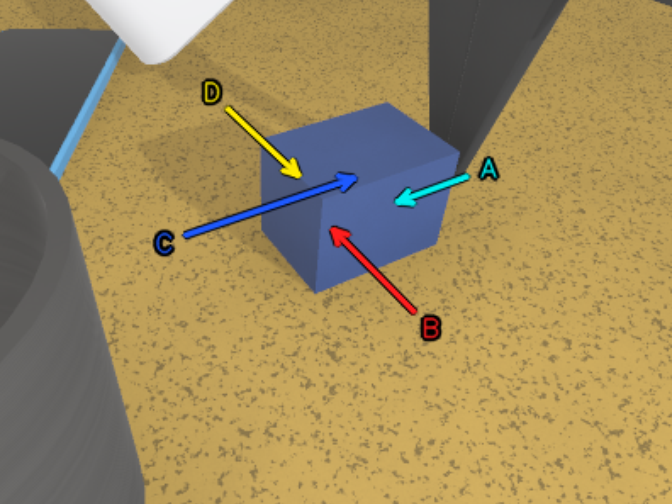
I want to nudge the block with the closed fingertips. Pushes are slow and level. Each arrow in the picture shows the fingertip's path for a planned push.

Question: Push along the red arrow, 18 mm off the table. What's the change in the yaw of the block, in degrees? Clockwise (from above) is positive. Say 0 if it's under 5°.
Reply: 25
